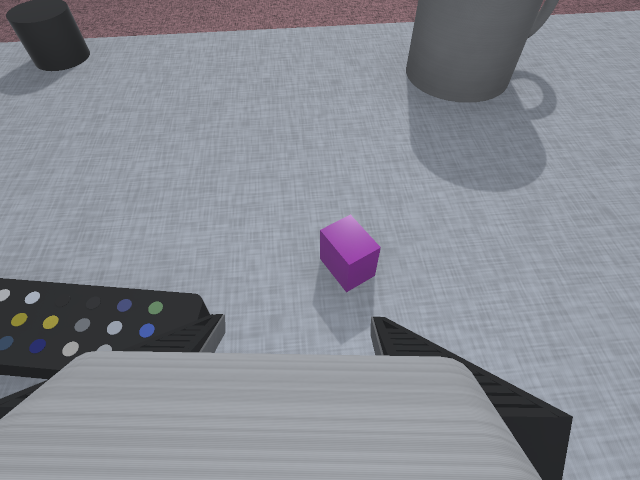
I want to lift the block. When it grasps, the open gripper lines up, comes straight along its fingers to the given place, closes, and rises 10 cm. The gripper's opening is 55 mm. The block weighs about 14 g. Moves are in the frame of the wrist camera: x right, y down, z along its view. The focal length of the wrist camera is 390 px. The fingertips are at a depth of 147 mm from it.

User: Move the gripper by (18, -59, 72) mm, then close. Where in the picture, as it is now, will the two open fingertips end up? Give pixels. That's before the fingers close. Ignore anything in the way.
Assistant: (288, 190) and (385, 191)

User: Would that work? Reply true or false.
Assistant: false
